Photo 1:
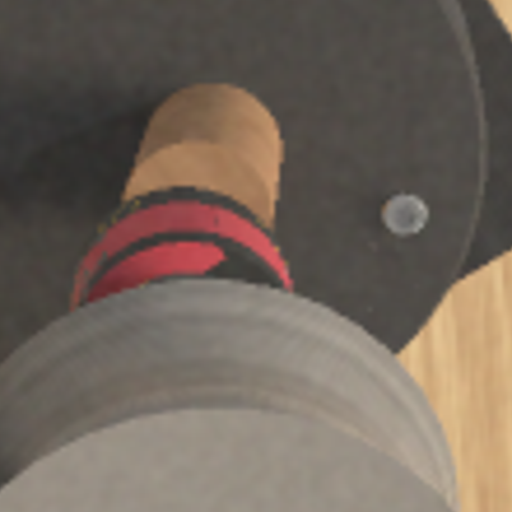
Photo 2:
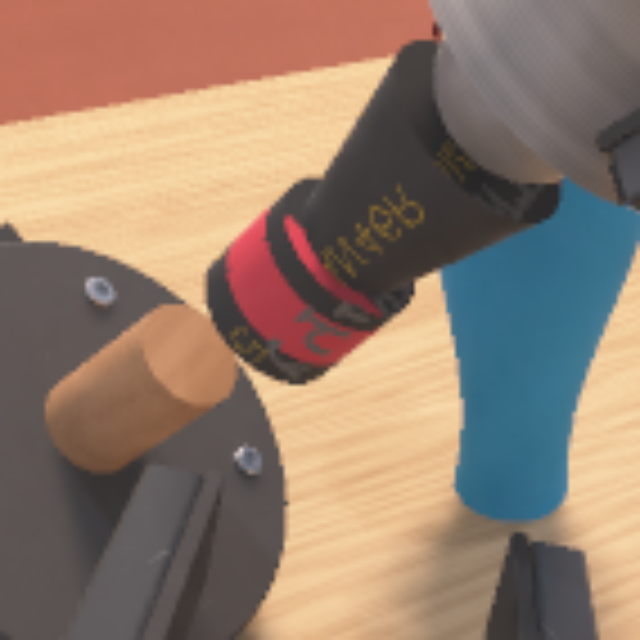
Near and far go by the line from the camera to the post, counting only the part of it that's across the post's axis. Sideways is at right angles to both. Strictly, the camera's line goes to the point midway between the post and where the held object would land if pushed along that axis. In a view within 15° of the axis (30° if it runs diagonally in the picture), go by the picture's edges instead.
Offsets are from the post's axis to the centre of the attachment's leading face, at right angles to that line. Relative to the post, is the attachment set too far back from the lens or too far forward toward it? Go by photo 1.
Too far back from the lens, 3.2 mm.
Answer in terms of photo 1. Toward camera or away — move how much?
3.2 mm toward the camera.
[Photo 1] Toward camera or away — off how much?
3.2 mm away from the camera.
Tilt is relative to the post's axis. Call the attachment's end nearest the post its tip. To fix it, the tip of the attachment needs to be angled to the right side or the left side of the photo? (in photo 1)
It needs to be angled to the right side.
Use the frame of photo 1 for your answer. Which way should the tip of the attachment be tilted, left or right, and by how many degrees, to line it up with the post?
Right, 5.8 degrees
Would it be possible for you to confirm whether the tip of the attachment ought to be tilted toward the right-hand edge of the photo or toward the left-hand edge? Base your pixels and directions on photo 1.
It ought to be tilted toward the right-hand edge.
